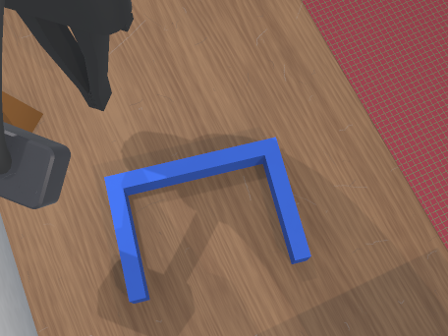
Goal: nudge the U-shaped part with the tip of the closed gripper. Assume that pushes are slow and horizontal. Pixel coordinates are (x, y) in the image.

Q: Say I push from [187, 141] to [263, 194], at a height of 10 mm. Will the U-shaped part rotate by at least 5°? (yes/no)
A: yes
